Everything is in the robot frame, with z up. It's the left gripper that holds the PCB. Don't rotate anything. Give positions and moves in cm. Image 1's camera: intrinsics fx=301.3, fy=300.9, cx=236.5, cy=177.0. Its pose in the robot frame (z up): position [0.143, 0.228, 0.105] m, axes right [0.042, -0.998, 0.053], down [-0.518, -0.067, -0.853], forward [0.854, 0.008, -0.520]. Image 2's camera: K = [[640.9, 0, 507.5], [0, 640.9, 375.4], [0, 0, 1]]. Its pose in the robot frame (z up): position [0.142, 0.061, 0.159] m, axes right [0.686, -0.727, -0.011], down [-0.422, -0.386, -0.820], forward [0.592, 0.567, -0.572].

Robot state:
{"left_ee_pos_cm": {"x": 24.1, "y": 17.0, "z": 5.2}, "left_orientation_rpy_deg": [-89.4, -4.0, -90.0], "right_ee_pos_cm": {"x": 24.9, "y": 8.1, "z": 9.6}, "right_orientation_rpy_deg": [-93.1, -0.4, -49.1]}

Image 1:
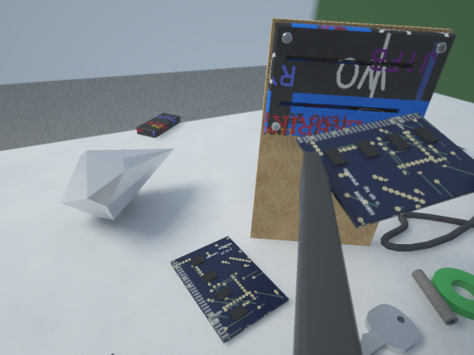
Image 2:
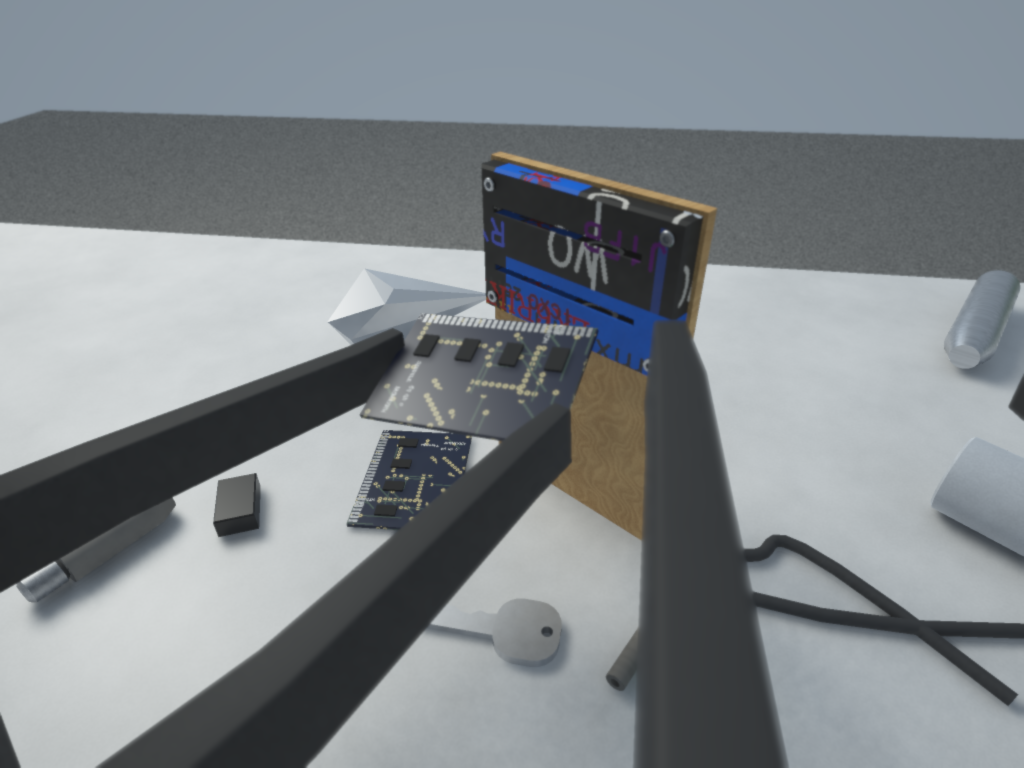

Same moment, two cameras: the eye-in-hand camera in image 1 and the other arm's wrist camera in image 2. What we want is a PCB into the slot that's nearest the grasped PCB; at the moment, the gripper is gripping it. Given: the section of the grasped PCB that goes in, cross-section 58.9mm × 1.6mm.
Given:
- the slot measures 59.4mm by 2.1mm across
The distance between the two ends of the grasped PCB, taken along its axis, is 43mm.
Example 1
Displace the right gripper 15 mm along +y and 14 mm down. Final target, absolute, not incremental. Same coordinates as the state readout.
{"x": 24.9, "y": 9.6, "z": 8.2}
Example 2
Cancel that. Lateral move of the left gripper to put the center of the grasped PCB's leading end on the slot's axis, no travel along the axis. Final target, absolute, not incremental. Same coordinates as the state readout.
{"x": 24.1, "y": 17.1, "z": 5.1}
